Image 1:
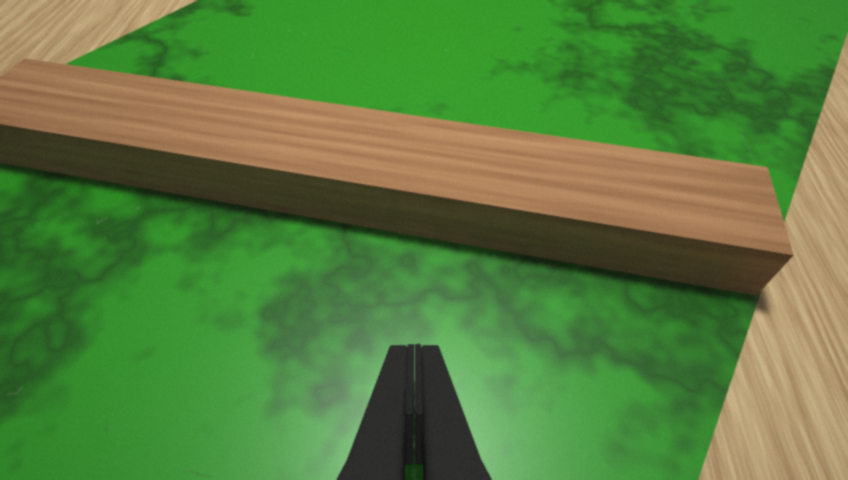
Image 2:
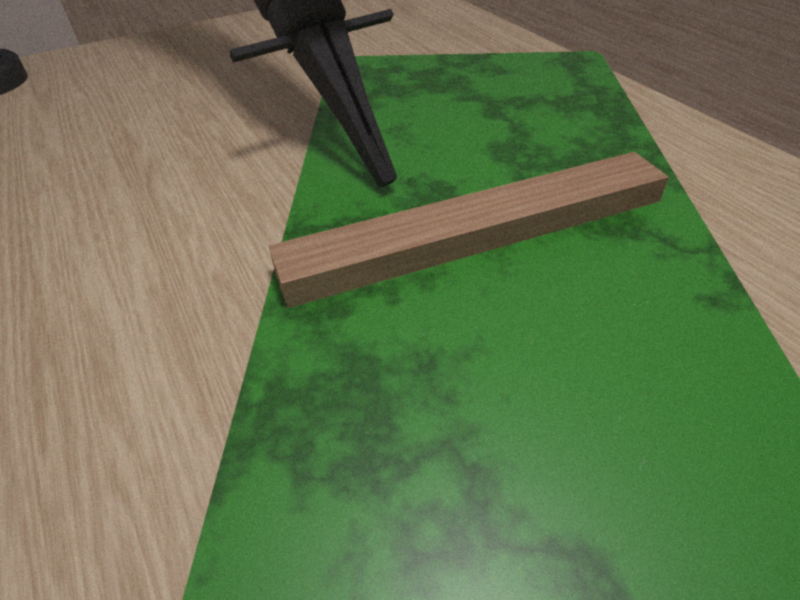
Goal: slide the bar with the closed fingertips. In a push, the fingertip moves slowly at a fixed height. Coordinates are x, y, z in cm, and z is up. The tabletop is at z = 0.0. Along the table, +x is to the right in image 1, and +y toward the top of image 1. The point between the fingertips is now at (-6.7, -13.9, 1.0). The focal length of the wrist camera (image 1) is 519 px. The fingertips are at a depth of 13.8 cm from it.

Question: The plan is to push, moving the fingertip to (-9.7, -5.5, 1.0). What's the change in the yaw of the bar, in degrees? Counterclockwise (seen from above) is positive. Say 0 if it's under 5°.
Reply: 0
